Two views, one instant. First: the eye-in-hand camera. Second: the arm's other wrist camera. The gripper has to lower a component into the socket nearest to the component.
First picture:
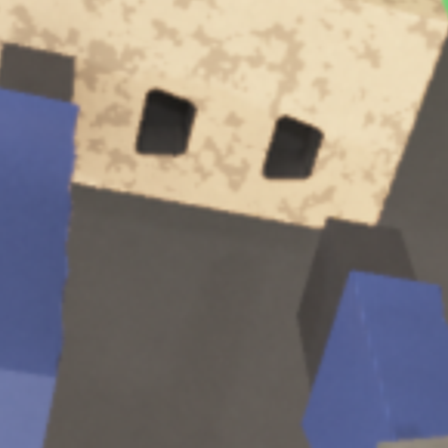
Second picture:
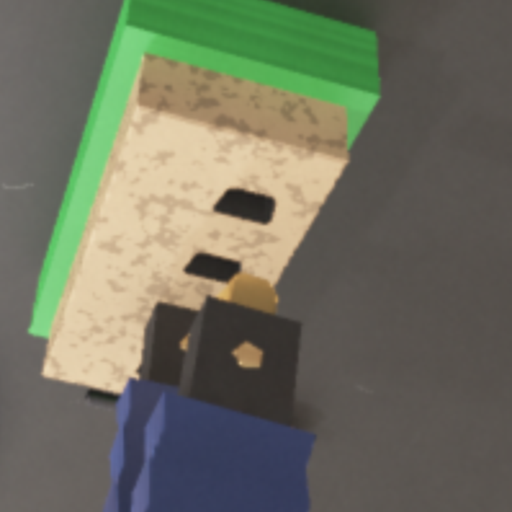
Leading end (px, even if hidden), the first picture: (338, 238)
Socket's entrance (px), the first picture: (293, 151)
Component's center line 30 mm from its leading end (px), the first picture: (378, 397)
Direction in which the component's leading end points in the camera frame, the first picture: [-0.13, -0.62, 0.77]
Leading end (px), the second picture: (251, 283)
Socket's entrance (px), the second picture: (246, 205)
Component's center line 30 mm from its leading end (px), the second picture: (222, 478)
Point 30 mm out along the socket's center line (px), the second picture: (239, 375)
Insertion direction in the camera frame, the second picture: [0.07, -0.77, 0.63]
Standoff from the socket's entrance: 17.5 mm
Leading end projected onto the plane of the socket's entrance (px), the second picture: (254, 188)
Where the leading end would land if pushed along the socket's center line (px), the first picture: (323, 156)
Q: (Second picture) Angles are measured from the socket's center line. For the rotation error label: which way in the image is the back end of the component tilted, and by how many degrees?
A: Left, 4.7°
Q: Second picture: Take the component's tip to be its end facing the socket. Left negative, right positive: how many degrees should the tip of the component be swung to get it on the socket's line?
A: -4.7°
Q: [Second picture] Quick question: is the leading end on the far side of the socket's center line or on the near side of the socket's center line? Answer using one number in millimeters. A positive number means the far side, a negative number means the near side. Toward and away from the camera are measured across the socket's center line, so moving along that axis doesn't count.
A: -3.7
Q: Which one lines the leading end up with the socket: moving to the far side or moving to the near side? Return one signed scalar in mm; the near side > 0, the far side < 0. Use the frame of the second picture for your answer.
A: -3.7
